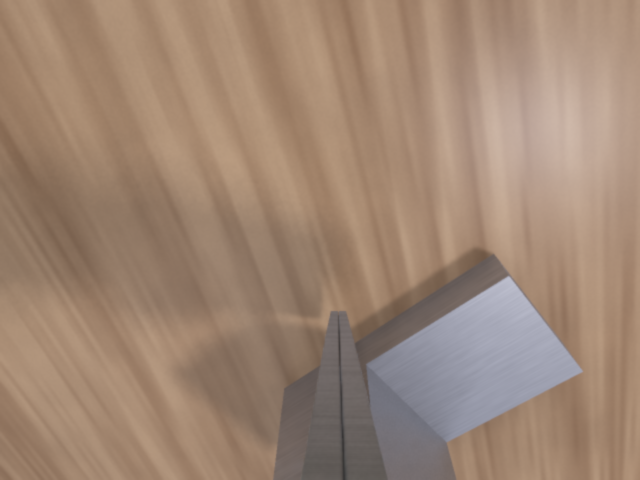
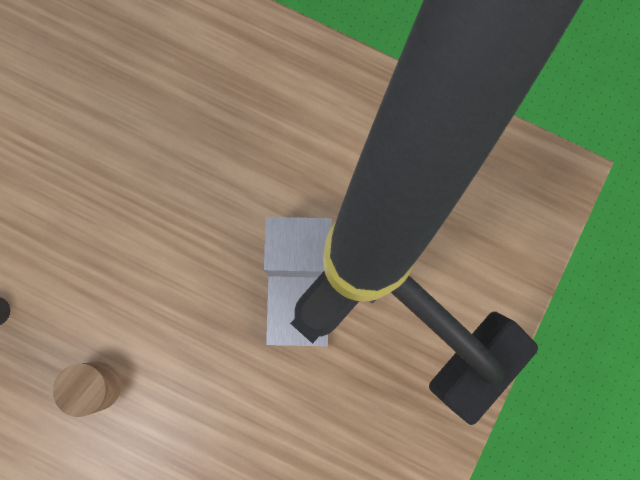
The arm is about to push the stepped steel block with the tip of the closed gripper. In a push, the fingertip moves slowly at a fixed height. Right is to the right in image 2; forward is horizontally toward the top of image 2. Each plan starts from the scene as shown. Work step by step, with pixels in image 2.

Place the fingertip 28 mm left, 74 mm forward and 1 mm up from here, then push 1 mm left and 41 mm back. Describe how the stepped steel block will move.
Center of mass: (298, 263)
Path: (315, 188) to (314, 239)
Looking along the push, its line passes 12 mm left of the center of mass.
Pushing on the left turns it clockwise.
Answer: It slides, and turns clockwise by about 20° (seen from above).

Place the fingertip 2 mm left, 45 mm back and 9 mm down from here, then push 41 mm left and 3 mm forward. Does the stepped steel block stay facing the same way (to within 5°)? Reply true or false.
Center of mass: (298, 263)
Path: (348, 338) to (296, 335)
Looking along the push, its line passes 55 mm left of the center of mass.
Pushing on the left turns it clockwise.
Answer: false

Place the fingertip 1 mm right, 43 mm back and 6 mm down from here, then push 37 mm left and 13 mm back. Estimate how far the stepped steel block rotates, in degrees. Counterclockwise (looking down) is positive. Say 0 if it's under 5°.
Center of mass: (298, 263)
Path: (351, 335) to (304, 351)
Looking along the push, its line passes 66 mm left of the center of mass.
Pushing on the left turns it clockwise.
Answer: -20

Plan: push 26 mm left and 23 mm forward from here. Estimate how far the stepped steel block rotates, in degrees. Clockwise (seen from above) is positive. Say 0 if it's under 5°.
Center of mass: (298, 263)
Path: (350, 280) to (317, 251)
Looking along the push, its line passes 18 mm right of the center of mass.
Pushing on the right turns it counterclockwise.
Answer: -25

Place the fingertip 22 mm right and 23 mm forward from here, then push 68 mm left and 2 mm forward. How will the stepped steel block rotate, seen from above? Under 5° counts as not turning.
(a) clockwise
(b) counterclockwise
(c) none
Center of mass: (298, 263)
Path: (378, 251) to (292, 249)
Looking along the push, its line passes 12 mm right of the center of mass.
Pushing on the right turns it counterclockwise.
Answer: b
